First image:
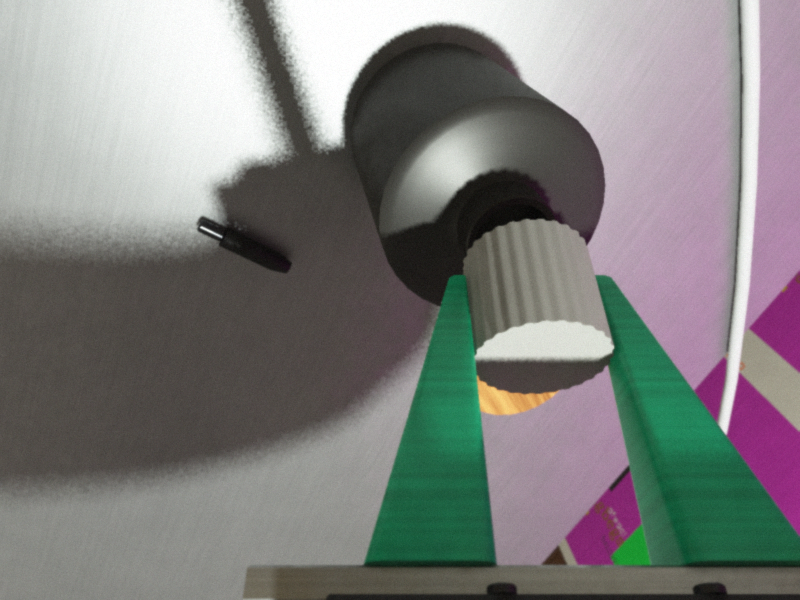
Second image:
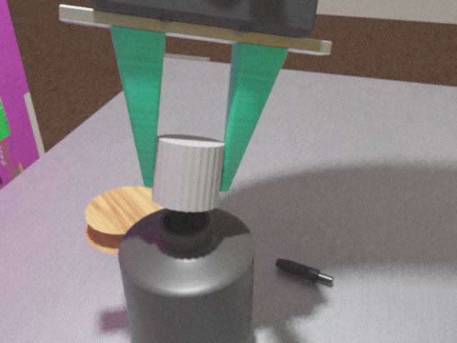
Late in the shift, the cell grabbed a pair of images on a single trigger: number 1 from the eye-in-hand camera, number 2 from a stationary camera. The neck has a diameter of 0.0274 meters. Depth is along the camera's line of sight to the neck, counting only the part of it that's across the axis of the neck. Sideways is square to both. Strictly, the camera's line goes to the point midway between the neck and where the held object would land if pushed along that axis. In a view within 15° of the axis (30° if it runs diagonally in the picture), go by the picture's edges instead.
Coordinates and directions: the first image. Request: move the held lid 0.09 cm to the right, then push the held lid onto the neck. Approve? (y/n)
No. Tilt the held lid's back end 19.0° to the right and 10.0° toward the viewer, pivoting on its leading end. Then make that move, and push it straight on.
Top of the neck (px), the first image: (513, 241)
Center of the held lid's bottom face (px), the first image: (524, 262)
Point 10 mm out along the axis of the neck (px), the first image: (525, 258)
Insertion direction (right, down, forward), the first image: [-0.17, -0.54, 0.82]
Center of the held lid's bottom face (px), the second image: (185, 201)
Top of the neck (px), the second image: (185, 219)
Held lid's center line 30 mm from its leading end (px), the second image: (190, 141)
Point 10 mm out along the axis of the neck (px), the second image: (184, 203)
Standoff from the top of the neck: 1.09 cm
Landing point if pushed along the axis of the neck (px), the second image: (186, 218)
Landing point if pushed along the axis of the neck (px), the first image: (511, 243)

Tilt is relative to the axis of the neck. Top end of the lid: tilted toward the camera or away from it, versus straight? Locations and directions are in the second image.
Away

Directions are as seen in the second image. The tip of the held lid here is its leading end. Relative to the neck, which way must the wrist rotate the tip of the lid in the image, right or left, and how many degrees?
Right, 8.8 degrees

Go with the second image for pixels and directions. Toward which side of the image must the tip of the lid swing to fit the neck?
Right
